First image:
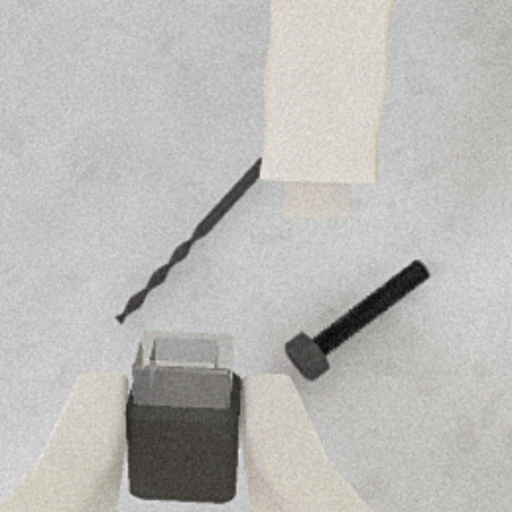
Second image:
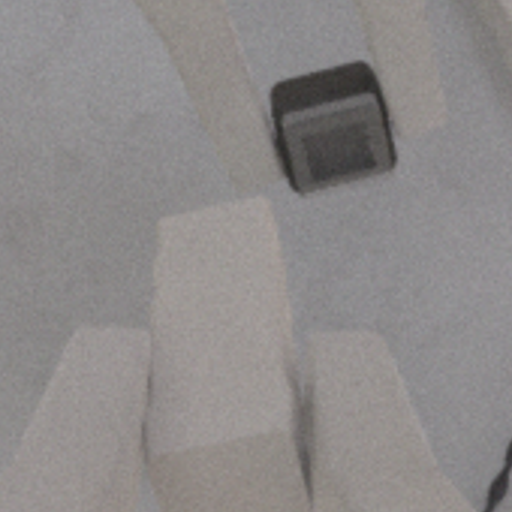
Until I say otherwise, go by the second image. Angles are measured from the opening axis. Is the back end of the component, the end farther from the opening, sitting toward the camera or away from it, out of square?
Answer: Away from it
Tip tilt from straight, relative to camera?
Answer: 6° toward the camera.
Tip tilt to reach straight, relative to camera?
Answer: 6° away from the camera.
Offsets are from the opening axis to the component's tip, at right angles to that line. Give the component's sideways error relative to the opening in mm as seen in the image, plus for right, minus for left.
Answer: -18.5 mm
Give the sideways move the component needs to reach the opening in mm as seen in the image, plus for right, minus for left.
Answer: +18.5 mm
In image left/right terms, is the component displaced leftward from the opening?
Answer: Yes
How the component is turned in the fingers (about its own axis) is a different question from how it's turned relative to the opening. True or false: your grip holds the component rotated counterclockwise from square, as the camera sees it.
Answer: True
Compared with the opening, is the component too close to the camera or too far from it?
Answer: Too far
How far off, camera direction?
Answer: 3.1 mm too far from the camera.
